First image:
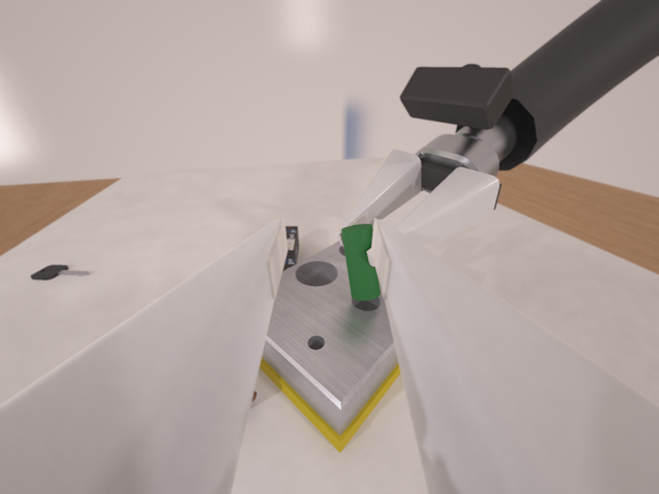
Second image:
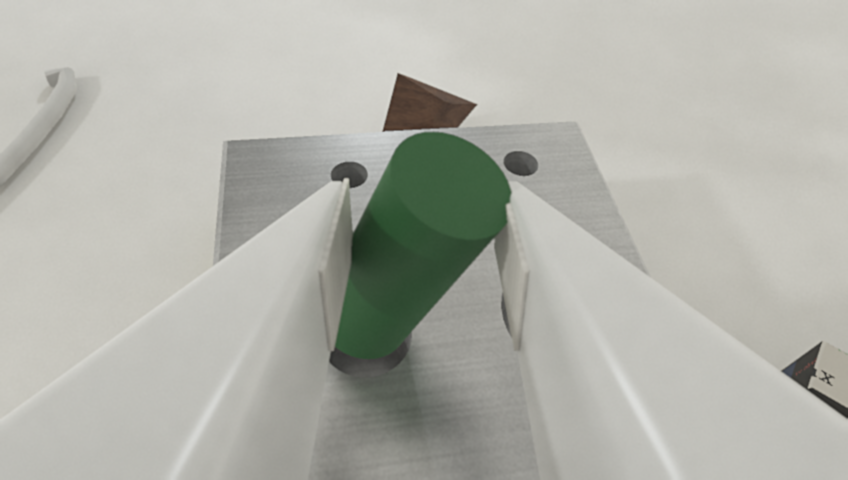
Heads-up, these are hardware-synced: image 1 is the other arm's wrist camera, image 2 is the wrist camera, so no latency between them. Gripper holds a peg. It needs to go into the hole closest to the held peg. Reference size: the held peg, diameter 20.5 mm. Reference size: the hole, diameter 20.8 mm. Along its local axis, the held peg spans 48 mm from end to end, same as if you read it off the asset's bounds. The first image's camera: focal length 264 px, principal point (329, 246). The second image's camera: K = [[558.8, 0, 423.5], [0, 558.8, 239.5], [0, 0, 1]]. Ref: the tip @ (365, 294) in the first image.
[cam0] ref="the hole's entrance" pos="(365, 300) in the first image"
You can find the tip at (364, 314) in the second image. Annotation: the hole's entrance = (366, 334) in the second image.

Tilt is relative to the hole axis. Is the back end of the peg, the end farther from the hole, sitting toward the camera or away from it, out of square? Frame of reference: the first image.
Away from it
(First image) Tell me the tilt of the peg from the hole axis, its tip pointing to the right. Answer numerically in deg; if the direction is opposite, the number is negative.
11
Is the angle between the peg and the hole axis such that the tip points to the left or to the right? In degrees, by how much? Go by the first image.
Right, 11 degrees
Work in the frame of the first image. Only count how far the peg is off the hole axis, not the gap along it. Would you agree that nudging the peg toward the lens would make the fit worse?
Yes
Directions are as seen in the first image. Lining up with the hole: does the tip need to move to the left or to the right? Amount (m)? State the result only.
Right, 0.0005 m
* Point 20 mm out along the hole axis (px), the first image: (367, 278)
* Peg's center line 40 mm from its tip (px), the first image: (358, 238)
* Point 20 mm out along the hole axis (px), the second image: (364, 286)
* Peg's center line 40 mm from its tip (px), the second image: (434, 210)
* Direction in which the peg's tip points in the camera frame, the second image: [-0.37, 0.52, 0.77]
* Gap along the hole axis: 0.0070 m
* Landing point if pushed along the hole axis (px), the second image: (365, 329)
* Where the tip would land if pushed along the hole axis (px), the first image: (365, 301)
